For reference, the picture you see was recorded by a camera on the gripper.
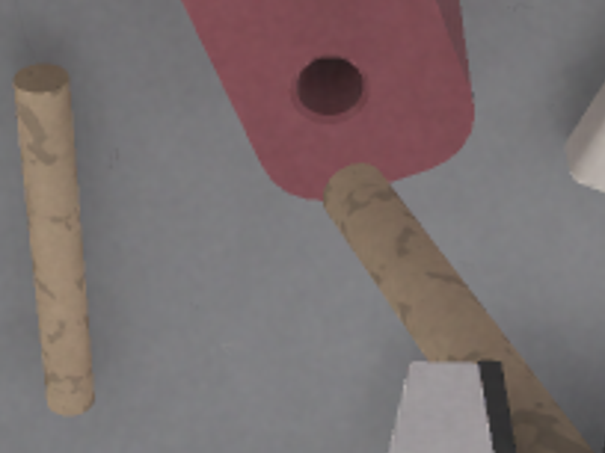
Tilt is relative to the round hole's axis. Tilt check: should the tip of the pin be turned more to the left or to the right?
right
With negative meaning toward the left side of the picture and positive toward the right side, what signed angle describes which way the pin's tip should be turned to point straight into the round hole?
+19°
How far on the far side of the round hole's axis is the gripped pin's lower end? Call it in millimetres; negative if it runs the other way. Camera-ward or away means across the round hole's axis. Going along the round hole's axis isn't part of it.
4.3
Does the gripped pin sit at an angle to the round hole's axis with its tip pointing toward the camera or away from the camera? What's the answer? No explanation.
Away
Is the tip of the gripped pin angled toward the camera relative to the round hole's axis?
No
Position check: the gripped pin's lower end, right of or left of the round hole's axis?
Right
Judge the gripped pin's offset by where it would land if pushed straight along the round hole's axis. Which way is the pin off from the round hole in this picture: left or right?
right
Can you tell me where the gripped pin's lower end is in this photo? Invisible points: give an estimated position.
[354, 192]
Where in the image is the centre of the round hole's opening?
[329, 89]
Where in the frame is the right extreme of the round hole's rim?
[363, 88]
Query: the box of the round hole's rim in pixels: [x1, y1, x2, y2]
[296, 60, 363, 118]
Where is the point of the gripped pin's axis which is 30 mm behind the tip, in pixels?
[496, 390]
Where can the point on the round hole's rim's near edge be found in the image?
[328, 60]
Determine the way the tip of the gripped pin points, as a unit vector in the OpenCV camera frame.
[-0.25, -0.59, 0.77]
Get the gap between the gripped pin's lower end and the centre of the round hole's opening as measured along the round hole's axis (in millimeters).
10.2 mm
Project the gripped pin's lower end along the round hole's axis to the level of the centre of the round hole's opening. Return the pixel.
[352, 129]
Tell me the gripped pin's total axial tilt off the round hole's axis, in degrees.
19 degrees
